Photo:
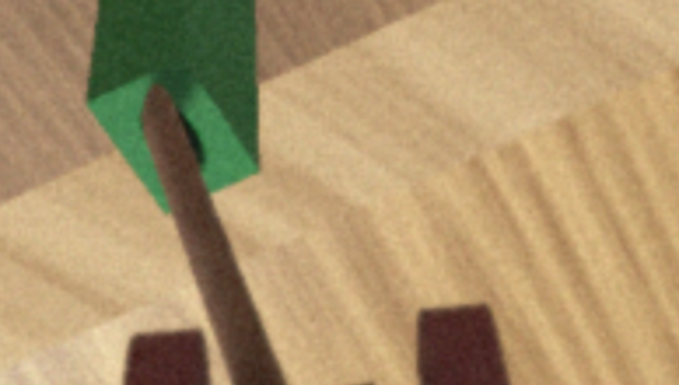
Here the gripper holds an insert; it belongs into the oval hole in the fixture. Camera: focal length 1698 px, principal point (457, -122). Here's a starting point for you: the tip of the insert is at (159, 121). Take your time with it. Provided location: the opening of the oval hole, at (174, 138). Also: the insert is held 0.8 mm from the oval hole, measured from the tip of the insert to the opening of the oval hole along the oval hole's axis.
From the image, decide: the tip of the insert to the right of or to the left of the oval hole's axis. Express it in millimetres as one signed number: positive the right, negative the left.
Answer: -1

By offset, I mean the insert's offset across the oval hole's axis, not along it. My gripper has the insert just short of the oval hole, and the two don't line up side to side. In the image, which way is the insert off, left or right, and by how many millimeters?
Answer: Left, 1 mm

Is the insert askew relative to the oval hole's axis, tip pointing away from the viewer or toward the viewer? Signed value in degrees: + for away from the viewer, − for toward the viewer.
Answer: 13

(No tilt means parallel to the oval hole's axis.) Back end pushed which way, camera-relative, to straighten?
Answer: Away from the camera.

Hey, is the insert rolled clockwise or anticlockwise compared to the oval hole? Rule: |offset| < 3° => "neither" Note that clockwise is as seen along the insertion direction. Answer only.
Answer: Clockwise

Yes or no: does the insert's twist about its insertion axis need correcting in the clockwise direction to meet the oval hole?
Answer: No

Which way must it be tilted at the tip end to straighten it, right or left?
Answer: right

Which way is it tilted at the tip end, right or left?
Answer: left

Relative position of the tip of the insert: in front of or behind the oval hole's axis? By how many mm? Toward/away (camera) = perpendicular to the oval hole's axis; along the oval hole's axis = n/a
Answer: 3 mm in front

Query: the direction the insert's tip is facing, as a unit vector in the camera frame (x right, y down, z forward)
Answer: [-0.31, -0.25, 0.92]

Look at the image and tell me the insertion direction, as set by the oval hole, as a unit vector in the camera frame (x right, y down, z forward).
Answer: [-0.12, -0.46, 0.88]

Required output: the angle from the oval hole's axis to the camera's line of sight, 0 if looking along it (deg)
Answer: 36

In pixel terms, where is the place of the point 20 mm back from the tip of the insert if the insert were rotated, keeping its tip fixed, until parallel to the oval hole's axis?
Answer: (149, 270)

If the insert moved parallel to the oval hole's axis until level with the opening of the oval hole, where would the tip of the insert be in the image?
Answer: (159, 115)
